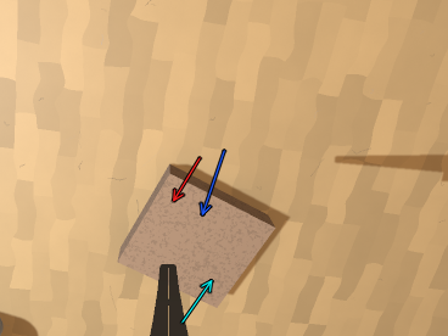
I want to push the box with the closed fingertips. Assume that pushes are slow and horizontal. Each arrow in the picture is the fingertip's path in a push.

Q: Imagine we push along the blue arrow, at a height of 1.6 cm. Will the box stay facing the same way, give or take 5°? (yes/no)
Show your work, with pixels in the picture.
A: The push goes from (224, 150) to (202, 214).
In the picture, it goes mostly down.
The center of mass is at (194, 238).
The push's line passes through the center of mass.
Pushing down, through the center of mass, slides it with almost no turn.
Answer: yes
